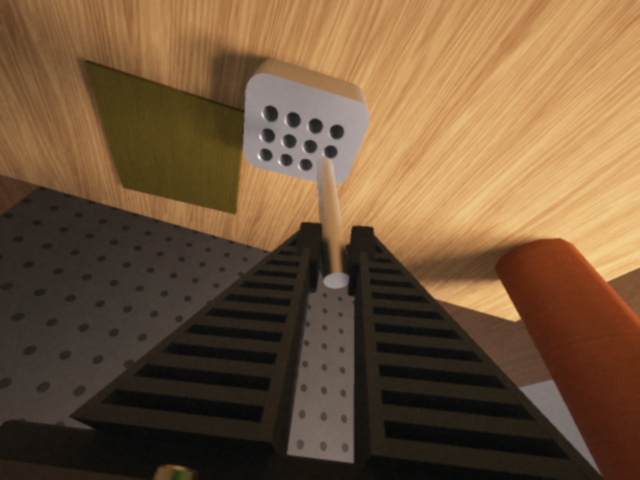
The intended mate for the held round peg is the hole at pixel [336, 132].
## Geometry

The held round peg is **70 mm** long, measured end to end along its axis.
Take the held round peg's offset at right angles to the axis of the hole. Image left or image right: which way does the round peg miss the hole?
Image left
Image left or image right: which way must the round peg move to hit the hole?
Image right
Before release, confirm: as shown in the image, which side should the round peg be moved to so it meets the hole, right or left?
Right
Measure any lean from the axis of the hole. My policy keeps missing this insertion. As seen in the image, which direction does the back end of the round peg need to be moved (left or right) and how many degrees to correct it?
Left, 4 degrees
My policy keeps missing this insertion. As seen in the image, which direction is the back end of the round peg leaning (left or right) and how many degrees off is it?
Right, 4 degrees
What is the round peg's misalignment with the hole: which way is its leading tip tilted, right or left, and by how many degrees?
Left, 4 degrees
